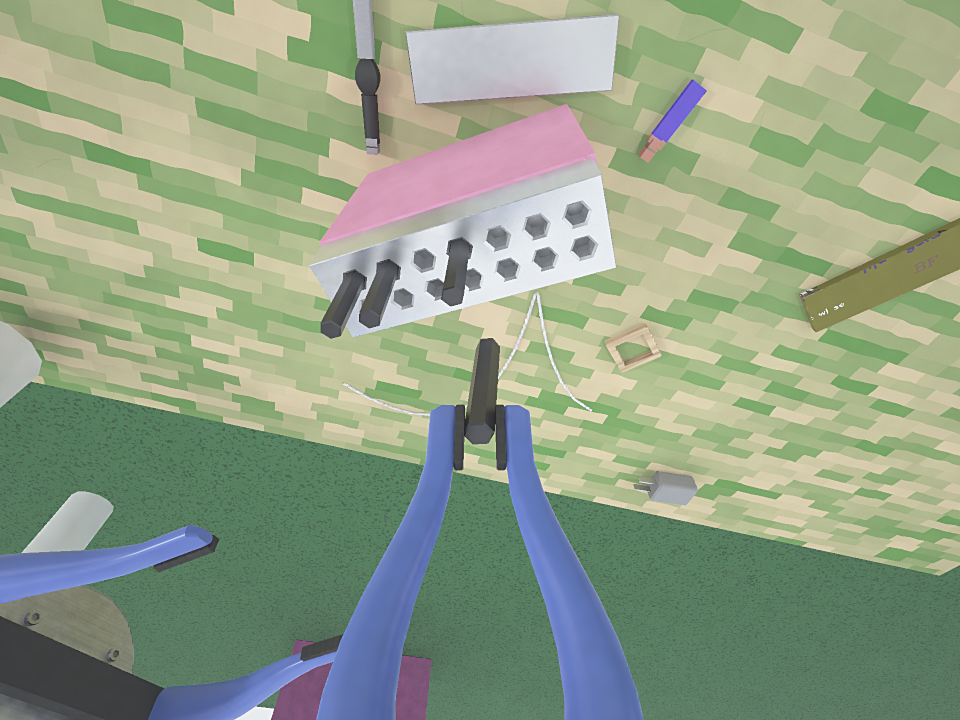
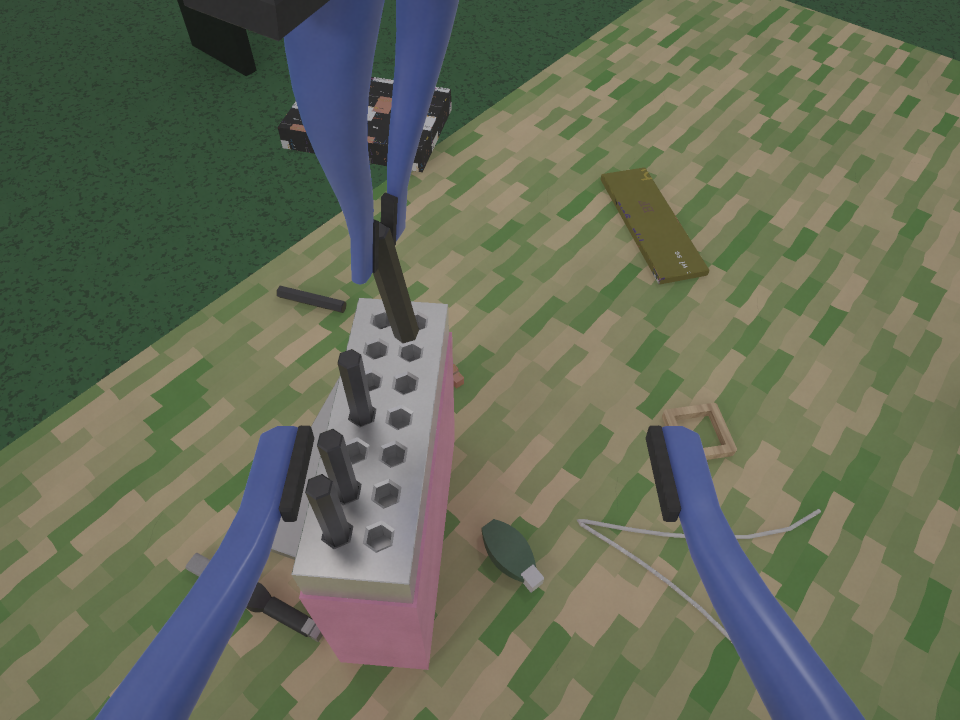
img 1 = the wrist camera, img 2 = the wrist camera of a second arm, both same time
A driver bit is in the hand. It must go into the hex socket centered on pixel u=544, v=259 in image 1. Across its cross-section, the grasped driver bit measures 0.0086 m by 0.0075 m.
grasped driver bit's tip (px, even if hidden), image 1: (488,346)
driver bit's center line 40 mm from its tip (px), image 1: (480,418)
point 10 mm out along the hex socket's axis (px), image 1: (546,271)
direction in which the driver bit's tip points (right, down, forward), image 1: [0.07, -0.53, 0.85]
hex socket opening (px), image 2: (410,351)
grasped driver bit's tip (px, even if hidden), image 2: (407,334)
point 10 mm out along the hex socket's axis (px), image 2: (409,336)
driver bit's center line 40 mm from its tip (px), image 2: (380,248)
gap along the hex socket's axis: 42.9 mm
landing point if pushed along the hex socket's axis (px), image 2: (414,403)
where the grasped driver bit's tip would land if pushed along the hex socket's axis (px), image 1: (490,285)
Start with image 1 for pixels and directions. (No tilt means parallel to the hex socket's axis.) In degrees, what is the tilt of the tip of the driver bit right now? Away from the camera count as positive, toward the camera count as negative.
+7.3°
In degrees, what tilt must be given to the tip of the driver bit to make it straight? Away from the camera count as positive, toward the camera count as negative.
-7.3°
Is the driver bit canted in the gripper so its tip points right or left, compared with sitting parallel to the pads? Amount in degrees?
right, 4.0°
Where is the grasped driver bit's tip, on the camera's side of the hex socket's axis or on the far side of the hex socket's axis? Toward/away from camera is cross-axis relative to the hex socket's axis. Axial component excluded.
far side
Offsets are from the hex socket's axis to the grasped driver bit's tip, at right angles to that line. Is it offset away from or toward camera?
Away
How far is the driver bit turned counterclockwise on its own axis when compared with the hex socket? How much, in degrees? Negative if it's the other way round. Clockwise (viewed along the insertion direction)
-10.1
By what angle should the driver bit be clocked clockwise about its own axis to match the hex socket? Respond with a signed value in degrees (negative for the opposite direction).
-10.1
